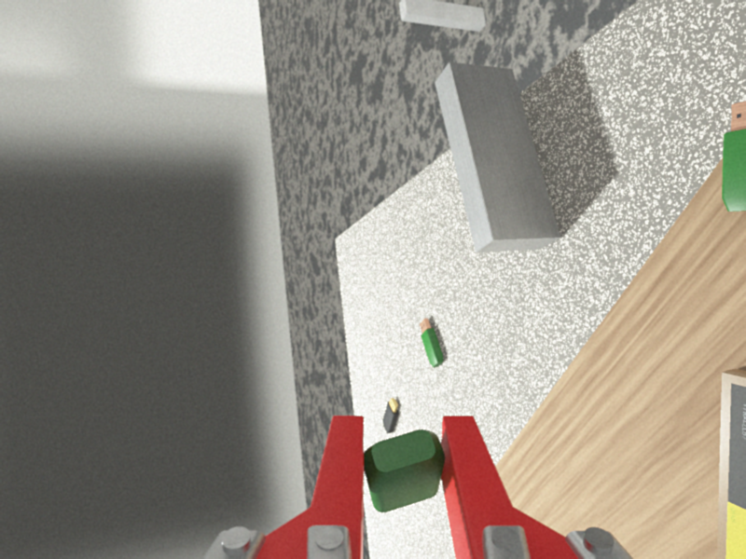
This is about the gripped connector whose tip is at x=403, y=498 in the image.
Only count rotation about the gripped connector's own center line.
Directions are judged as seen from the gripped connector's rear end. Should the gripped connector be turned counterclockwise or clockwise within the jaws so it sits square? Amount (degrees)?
clockwise, 16 degrees
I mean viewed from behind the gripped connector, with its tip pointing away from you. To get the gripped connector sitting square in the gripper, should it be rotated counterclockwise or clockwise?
clockwise
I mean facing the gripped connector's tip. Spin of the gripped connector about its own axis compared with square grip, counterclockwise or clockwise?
clockwise
